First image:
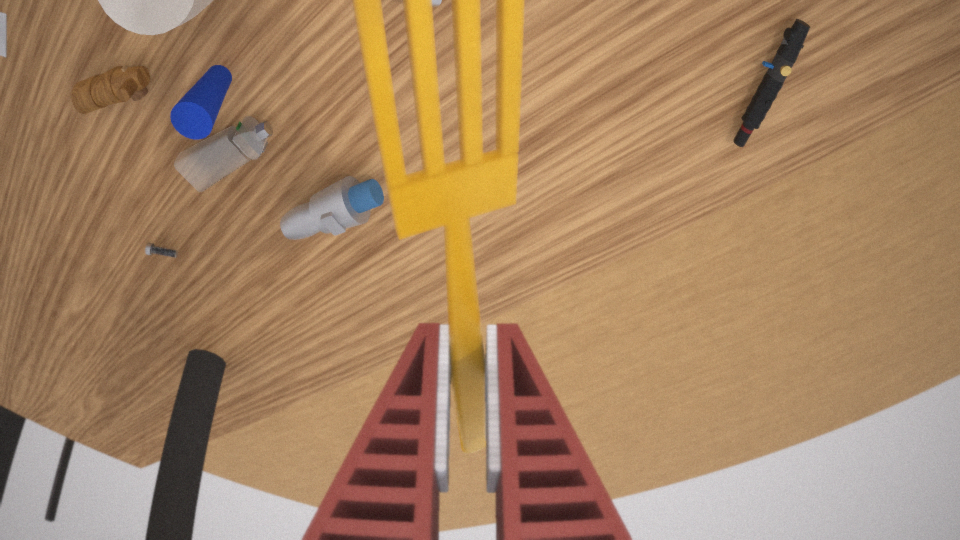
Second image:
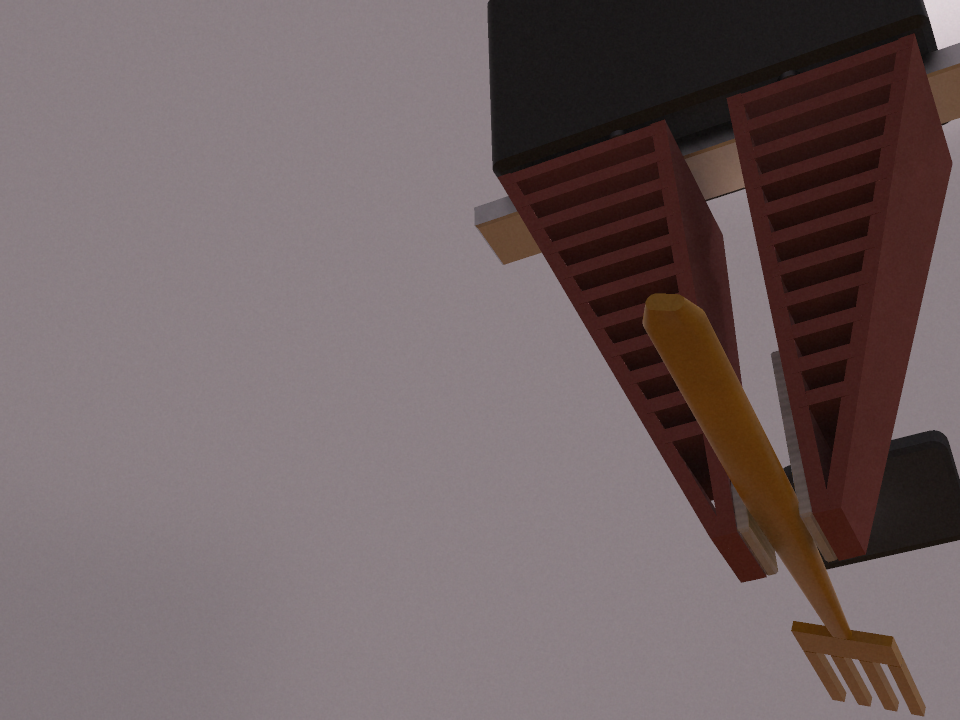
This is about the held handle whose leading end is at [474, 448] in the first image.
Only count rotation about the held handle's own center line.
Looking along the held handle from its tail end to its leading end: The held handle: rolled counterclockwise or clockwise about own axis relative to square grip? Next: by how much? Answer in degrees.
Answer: counterclockwise, 21°
